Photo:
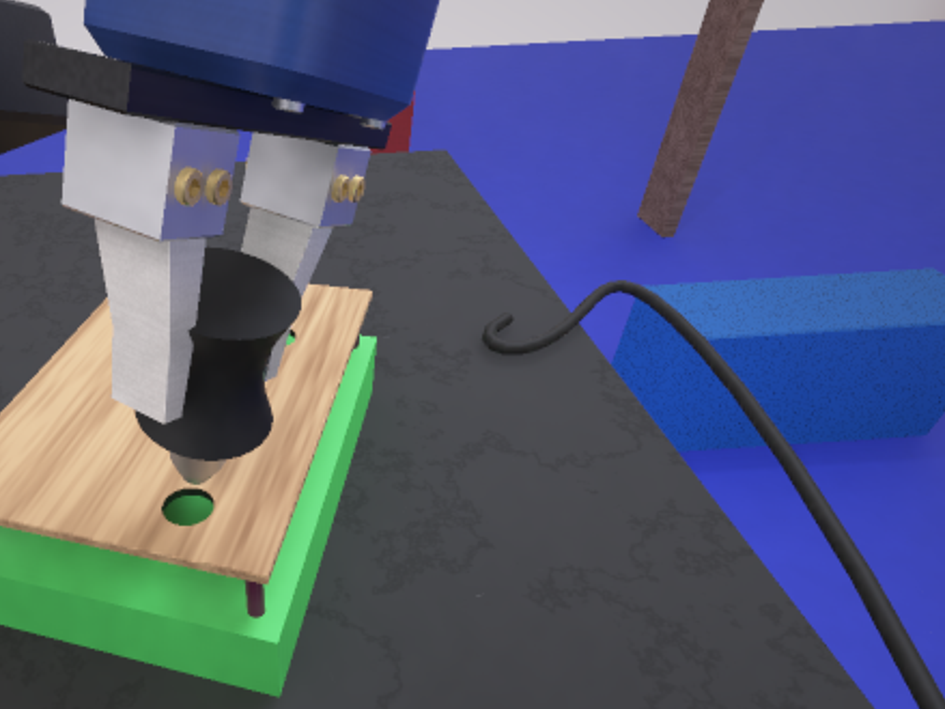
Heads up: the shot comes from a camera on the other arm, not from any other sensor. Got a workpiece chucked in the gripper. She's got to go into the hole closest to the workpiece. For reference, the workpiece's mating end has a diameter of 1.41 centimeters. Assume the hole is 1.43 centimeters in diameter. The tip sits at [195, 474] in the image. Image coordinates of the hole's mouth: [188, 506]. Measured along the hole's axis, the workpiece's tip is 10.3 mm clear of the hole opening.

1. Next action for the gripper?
Tilt the workpiece's rear end 10.8° to the left and 6.0° further from the camera, pivoting on its tip. Shift the workpiece 3.1 mm to the left and 1.0 mm nearer to the camera. Then push it straight in.

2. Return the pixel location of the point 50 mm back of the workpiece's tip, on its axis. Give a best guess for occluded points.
[218, 314]

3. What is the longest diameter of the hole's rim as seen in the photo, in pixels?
53 px

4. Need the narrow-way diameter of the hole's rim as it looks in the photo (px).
37 px

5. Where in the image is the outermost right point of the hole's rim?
[214, 502]

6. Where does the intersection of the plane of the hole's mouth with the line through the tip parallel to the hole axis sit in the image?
[199, 501]

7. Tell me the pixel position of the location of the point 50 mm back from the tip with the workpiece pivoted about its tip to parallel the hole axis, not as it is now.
[171, 303]

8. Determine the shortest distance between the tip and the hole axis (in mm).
3.2 mm
